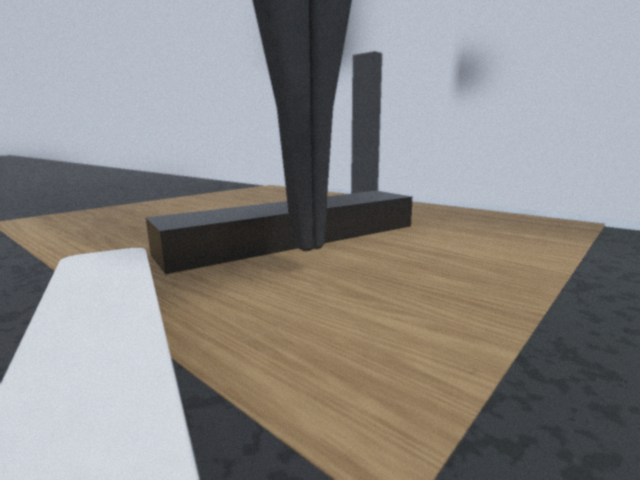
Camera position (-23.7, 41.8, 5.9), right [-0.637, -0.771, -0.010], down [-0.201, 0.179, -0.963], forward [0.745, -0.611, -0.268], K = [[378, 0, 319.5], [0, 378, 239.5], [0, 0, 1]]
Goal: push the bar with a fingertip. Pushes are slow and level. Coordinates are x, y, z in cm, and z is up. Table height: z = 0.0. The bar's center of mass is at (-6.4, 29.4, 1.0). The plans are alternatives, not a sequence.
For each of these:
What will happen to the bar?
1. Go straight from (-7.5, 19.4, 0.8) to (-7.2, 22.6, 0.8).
It slides along with almost no turn.
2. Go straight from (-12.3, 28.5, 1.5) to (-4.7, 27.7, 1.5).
It slides, and turns counterclockwise by about 30° (seen from above).
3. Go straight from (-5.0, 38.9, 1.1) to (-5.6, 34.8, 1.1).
It slides along with almost no turn.
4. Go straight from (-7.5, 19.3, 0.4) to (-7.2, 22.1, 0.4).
It slides along with almost no turn.
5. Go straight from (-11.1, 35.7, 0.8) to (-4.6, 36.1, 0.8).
It slides, and turns clockwise by about 20° (seen from above).
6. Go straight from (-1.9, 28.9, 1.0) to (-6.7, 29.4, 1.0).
It slides along with almost no turn.
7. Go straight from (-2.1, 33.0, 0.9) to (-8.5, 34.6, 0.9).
It slides, and turns counterclockwise by about 30° (seen from above).
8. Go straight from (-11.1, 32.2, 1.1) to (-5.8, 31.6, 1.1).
It slides, and turns clockwise by about 20° (seen from above).
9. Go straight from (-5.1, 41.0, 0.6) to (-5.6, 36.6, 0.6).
It slides along with almost no turn.
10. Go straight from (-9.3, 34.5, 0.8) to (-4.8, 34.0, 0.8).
It slides, and turns clockwise by about 20° (seen from above).
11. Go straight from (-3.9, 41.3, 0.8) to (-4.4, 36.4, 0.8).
It slides along with almost no turn.
